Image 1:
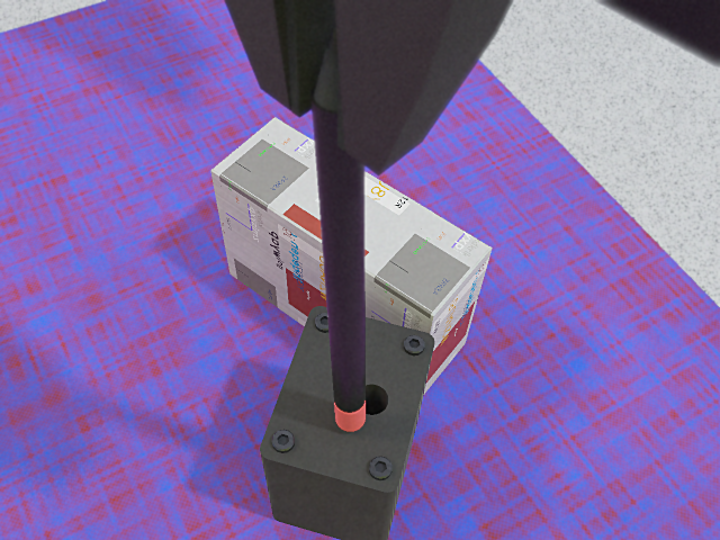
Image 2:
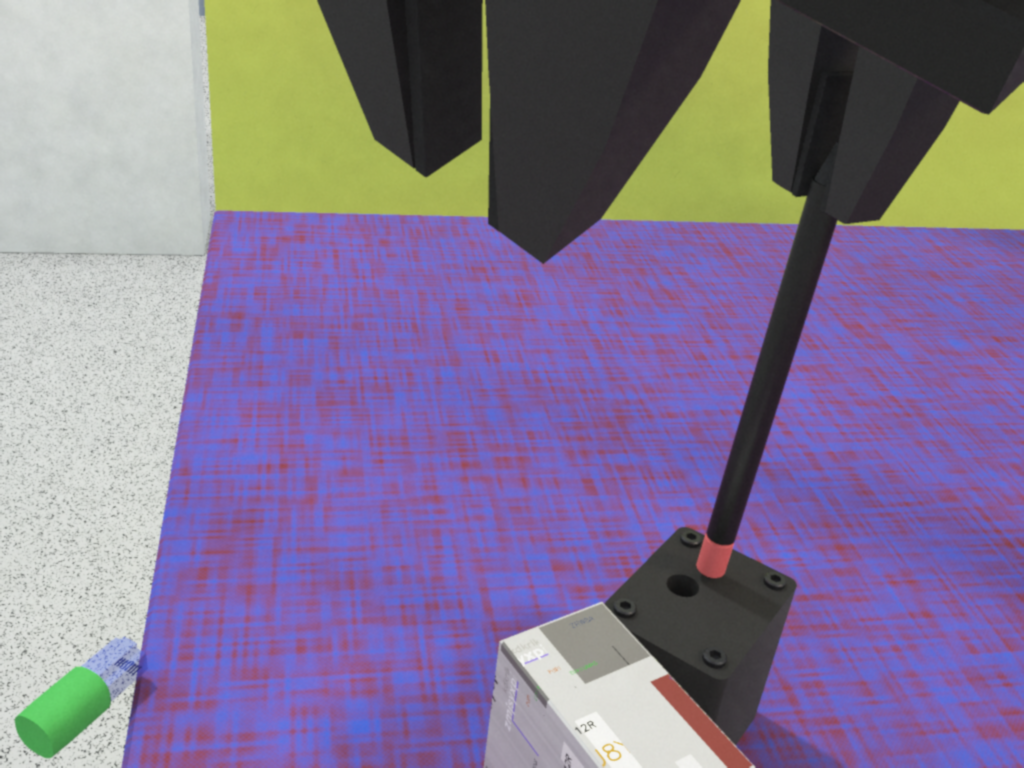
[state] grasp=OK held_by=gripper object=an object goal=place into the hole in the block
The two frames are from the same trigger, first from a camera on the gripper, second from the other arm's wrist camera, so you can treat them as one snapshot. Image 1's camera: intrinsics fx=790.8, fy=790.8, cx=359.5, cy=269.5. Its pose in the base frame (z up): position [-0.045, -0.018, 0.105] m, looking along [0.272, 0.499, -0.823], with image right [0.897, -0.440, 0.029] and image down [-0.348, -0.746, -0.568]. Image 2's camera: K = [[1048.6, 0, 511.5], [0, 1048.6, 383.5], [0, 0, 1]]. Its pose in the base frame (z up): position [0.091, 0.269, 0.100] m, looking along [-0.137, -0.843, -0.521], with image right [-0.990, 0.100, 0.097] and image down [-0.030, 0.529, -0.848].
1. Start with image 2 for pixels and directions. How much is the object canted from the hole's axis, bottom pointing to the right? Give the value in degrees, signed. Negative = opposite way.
-2
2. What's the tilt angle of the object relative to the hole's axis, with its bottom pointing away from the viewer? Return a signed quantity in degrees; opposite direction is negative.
0
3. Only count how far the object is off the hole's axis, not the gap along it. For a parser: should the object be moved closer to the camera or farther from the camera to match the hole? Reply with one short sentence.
It should be moved closer to the camera.
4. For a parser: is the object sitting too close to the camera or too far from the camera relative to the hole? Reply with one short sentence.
It is too far from the camera.
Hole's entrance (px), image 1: [371, 399]
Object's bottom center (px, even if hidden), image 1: [350, 419]
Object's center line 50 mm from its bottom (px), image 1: [346, 321]
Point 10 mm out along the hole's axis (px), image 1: [373, 382]
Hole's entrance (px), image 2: [682, 585]
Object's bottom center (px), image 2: [710, 570]
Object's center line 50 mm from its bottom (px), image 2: [756, 422]
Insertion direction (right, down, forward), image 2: [-0.10, 0.85, 0.52]
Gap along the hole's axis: 2 mm
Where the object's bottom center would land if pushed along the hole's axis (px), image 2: [708, 576]
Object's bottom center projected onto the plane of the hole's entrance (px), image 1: [350, 422]
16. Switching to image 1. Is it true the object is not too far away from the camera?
Yes
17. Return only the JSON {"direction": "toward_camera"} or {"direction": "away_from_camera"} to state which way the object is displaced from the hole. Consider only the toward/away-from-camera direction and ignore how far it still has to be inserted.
{"direction": "toward_camera"}
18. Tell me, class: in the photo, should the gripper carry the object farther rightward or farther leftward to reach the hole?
It should carry it farther rightward.
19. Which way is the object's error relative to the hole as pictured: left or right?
Left
